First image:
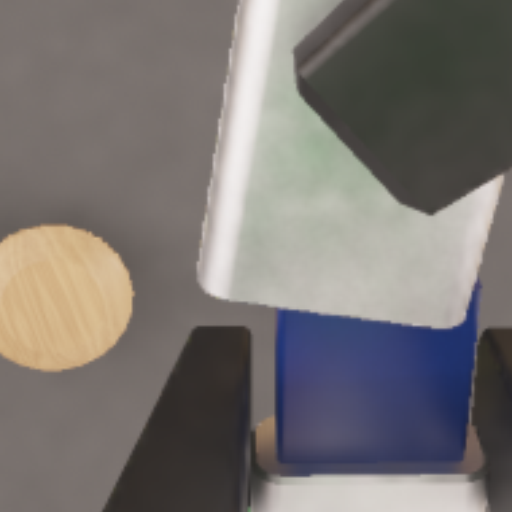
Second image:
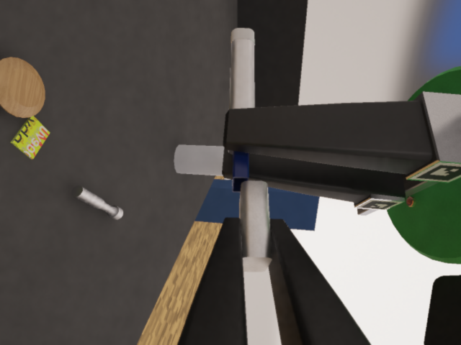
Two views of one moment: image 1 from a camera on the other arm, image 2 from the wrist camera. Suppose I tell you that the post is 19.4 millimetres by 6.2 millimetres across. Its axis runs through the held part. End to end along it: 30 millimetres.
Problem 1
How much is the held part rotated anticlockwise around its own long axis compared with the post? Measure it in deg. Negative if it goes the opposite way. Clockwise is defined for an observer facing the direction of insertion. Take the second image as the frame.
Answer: 0.0

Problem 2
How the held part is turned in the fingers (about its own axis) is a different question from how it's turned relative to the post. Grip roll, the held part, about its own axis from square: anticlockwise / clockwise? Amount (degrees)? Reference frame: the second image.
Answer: 0.0°

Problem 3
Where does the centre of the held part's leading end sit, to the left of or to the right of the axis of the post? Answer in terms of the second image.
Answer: right

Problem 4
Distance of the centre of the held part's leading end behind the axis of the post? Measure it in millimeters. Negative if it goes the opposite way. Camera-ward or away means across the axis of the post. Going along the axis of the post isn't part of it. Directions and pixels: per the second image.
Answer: 5.5

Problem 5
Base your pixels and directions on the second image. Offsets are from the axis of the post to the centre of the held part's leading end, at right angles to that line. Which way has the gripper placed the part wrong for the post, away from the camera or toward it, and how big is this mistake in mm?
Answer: Away from the camera, 5.5 mm.

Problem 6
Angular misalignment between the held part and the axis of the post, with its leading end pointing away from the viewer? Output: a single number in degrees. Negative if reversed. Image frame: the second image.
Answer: 9.2
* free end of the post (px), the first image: (376, 274)
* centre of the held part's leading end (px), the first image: (329, 286)
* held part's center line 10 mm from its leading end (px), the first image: (350, 186)
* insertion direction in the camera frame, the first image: [0.00, 0.92, 0.40]
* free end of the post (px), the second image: (239, 185)
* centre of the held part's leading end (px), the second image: (252, 194)
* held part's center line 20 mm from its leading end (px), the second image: (253, 238)
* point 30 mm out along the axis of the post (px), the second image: (238, 259)
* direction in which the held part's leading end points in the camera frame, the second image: [0.03, -0.85, 0.53]
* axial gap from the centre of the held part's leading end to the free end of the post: 2.0 mm
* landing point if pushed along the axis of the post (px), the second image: (252, 189)
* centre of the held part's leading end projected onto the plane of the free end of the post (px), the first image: (328, 305)

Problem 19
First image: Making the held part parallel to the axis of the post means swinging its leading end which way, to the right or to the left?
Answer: right

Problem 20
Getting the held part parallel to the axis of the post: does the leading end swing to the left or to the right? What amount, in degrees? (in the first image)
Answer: 9.2° right
